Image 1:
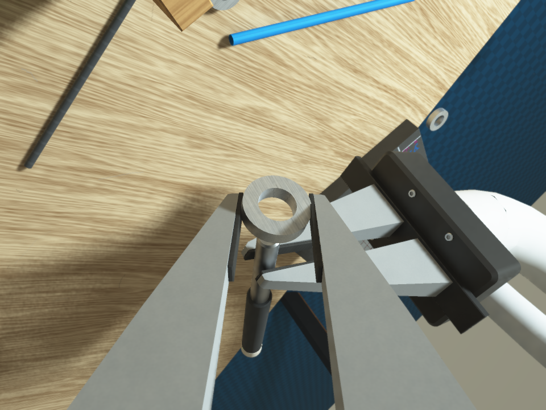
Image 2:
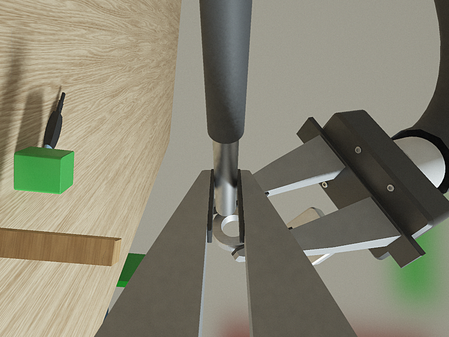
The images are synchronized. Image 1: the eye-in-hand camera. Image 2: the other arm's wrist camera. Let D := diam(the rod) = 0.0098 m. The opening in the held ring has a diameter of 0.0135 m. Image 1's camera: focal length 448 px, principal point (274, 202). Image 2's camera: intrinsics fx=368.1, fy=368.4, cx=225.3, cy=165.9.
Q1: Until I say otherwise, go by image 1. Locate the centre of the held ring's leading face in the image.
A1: (274, 213)
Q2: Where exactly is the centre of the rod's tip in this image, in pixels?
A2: (268, 236)
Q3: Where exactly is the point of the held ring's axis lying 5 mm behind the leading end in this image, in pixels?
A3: (277, 205)
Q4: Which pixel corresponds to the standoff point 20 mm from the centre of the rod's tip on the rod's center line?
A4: (273, 208)
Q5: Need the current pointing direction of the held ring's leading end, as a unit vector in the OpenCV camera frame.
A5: [-0.20, 0.54, 0.82]
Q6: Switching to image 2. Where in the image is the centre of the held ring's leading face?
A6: (233, 225)
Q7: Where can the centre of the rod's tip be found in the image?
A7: (225, 208)
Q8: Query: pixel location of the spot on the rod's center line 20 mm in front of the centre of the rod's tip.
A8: (225, 226)
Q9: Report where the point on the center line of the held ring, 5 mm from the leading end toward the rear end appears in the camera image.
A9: (234, 230)
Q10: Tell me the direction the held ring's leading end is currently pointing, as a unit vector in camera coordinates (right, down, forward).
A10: [-0.08, -0.63, -0.77]
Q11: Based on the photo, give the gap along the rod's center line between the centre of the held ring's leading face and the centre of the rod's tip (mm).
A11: 24 mm
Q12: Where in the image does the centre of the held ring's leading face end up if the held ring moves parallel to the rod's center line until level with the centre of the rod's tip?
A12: (234, 203)
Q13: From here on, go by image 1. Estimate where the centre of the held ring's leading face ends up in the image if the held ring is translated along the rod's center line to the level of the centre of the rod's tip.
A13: (268, 247)
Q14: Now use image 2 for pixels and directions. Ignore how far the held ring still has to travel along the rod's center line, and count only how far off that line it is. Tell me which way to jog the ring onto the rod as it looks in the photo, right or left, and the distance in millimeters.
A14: Left, 4 millimeters
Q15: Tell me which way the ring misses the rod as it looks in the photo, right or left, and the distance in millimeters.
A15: Right, 4 millimeters
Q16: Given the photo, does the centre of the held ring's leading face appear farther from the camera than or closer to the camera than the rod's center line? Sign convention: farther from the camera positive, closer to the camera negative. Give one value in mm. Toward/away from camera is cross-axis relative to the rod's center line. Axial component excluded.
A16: 3
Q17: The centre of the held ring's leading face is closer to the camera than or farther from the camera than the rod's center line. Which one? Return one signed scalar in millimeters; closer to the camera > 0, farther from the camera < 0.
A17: -3
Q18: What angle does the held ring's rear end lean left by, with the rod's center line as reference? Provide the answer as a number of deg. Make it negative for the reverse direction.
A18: -5
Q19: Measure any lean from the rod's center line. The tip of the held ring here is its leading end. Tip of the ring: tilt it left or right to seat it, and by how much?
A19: Right by 5°
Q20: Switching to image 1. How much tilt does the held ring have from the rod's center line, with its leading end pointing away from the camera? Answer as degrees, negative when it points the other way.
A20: 1
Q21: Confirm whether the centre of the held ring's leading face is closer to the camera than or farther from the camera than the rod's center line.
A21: closer
